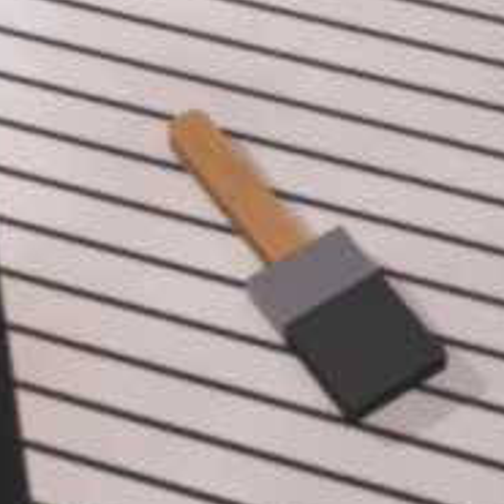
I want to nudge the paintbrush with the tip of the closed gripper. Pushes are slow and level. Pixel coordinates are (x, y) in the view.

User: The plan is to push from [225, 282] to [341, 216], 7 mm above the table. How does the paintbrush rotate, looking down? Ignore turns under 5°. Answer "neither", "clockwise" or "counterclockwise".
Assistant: clockwise
